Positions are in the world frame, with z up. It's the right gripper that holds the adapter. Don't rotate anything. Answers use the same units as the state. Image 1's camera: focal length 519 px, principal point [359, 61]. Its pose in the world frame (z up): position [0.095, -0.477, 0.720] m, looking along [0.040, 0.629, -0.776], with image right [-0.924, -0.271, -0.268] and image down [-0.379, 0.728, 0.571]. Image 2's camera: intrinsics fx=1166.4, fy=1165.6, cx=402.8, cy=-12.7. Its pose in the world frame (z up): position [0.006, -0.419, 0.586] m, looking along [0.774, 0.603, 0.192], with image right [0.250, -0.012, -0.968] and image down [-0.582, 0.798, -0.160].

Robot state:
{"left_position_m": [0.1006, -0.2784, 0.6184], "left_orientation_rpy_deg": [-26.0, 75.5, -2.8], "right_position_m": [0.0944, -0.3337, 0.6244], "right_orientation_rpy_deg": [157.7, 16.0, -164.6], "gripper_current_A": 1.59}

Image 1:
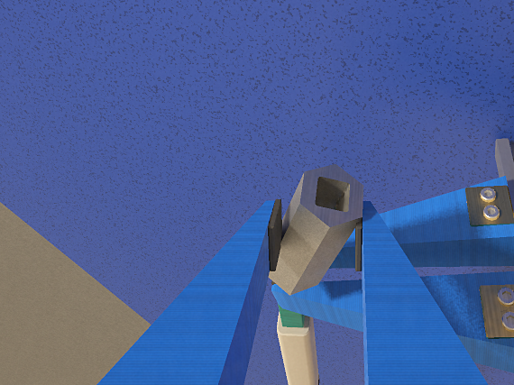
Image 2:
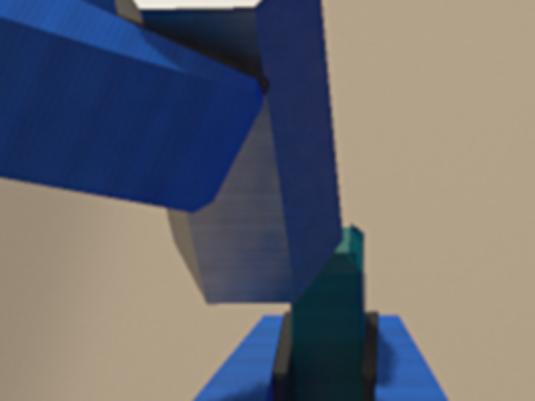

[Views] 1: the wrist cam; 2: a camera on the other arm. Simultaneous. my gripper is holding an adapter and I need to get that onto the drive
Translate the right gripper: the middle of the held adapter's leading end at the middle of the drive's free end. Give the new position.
[0.1004, -0.3297, 0.6175]
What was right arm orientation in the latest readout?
[157.7, 16.0, -164.6]
